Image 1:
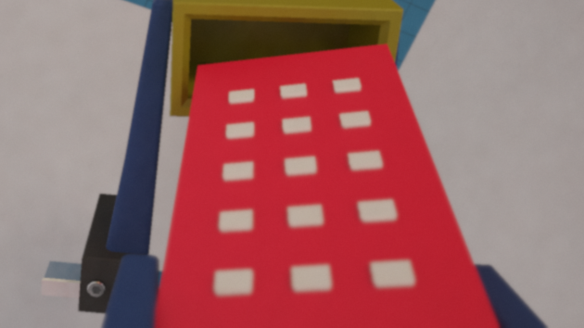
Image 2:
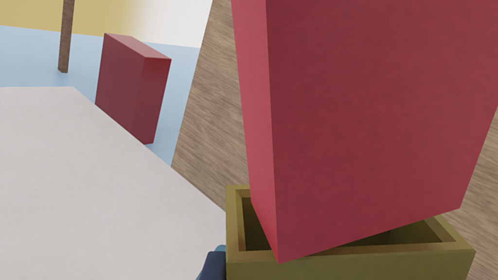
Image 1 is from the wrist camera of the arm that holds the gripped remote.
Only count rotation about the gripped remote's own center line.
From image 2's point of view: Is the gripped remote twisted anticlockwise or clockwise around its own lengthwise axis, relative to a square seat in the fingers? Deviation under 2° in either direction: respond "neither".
Anticlockwise
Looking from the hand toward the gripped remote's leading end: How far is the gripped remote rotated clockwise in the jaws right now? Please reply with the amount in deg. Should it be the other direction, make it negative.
-12
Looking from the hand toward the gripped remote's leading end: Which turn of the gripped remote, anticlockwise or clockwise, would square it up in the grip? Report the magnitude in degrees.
Clockwise, 12°
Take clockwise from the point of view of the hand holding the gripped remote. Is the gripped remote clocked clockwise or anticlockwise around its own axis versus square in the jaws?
Anticlockwise
